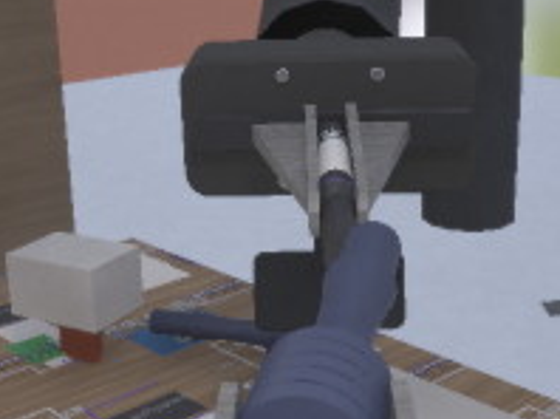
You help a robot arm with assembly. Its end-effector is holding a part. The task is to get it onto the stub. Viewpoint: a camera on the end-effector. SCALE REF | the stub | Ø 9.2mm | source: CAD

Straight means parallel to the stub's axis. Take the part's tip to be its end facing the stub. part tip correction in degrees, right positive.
-11
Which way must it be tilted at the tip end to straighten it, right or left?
left
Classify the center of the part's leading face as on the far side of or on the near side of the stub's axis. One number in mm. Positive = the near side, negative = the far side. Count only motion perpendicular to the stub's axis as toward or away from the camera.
4.5
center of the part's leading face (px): (373, 246)
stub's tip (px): (342, 258)
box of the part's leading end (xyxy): [346, 220, 401, 271]
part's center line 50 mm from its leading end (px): (341, 342)
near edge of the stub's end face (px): (340, 241)
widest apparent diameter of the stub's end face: 37 px
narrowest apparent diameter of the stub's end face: 35 px
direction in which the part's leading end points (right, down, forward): [0.19, -0.37, 0.91]
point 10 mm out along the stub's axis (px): (343, 273)
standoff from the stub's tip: 6.5 mm
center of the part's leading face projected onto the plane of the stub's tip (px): (371, 236)
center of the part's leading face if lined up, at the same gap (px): (343, 268)
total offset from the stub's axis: 9.1 mm
